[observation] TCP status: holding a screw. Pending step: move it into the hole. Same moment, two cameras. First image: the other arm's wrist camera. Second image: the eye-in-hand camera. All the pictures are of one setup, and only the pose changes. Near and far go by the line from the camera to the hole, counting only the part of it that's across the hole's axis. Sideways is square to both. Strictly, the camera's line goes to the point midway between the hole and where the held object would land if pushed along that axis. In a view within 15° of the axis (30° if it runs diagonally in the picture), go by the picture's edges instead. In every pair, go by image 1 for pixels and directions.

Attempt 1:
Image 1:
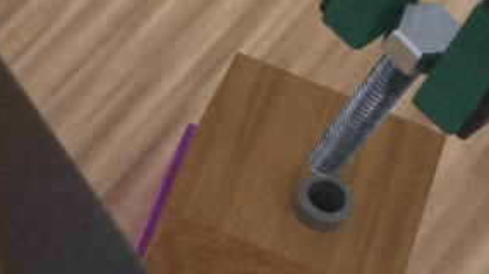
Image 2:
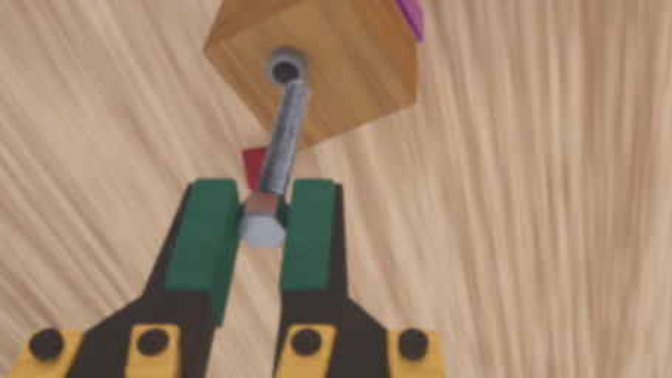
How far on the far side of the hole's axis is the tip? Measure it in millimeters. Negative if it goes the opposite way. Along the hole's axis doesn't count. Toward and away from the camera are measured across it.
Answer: +1.0
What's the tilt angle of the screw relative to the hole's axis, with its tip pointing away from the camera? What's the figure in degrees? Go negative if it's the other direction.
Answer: +0.4
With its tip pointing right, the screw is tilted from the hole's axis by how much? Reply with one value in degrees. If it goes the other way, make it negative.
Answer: -1.7

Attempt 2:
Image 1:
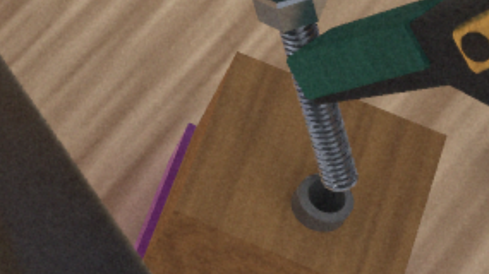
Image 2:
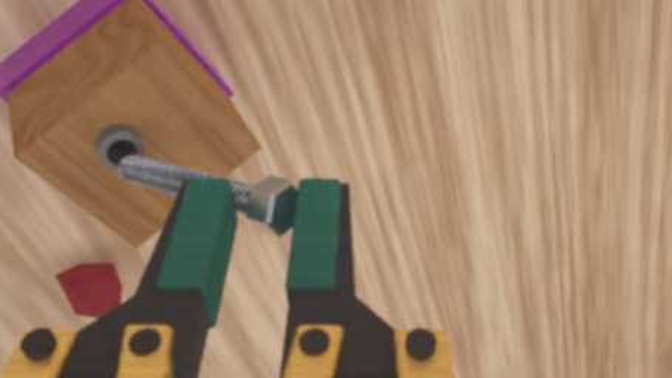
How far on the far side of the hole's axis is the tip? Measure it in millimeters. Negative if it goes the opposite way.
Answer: +3.1
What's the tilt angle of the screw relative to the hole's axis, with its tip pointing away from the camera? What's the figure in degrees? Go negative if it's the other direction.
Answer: -0.1
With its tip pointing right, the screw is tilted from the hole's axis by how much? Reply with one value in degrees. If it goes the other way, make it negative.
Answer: +32.5
